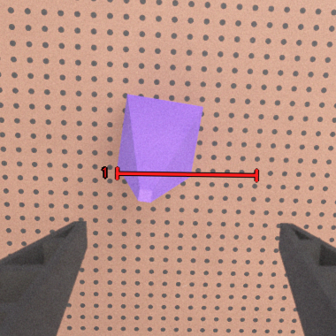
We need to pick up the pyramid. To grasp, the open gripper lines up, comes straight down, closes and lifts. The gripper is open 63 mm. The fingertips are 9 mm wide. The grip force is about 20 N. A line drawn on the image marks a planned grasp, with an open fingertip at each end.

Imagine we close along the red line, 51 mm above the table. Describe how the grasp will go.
It's held firmly, and lifts cleanly.
